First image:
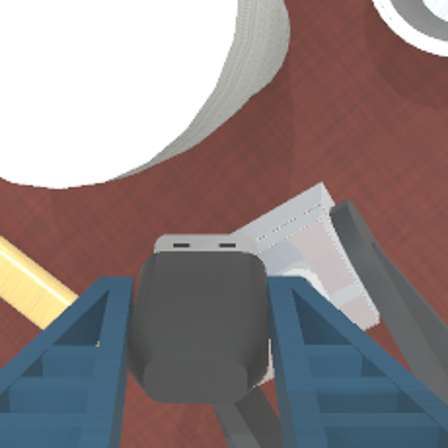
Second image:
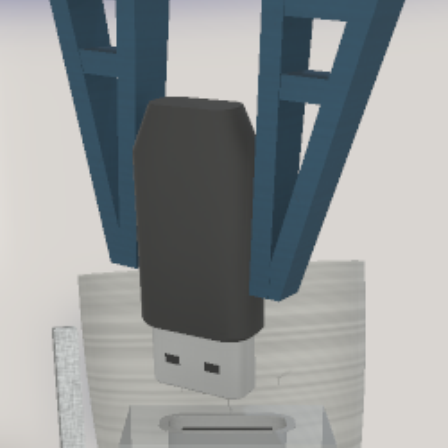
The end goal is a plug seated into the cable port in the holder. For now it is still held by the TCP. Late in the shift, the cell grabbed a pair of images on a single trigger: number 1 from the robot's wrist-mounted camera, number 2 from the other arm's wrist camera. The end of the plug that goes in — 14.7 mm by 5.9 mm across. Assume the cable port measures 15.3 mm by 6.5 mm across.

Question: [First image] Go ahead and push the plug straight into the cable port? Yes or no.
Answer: No. Swing the plug's tail end 6° to the left and 8° toward the viewer, pivoting on its tip. Roll it 32° anticlockwise, as seen from its tail end. Move the plug 11.6 mm to the right and 6.9 mm away from the viewer. Then guide it straight in.
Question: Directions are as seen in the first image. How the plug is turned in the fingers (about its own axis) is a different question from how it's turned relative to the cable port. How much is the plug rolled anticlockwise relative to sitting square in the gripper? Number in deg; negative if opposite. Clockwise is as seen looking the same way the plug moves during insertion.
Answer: 0
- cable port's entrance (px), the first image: (270, 314)
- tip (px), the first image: (205, 253)
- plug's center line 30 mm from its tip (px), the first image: (197, 348)
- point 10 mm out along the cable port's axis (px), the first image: (266, 334)
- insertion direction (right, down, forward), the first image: [0.16, -0.34, 0.92]
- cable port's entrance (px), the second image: (227, 423)
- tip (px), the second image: (204, 383)
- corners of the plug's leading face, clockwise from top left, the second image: (149, 380), (172, 366), (259, 386), (238, 402)
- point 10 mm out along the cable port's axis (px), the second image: (227, 347)
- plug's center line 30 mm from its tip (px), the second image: (197, 169)
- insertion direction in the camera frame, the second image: [0.00, 0.95, 0.31]
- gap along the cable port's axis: 1.9 mm
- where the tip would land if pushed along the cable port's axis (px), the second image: (204, 396)
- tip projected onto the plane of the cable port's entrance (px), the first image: (206, 250)
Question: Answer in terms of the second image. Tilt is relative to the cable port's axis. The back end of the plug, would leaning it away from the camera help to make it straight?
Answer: Yes
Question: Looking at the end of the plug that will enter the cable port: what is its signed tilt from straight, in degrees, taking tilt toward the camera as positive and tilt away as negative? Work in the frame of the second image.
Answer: -10°
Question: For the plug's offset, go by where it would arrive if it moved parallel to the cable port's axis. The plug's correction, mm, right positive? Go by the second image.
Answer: 3.1 mm
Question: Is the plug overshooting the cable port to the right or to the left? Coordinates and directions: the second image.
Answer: left
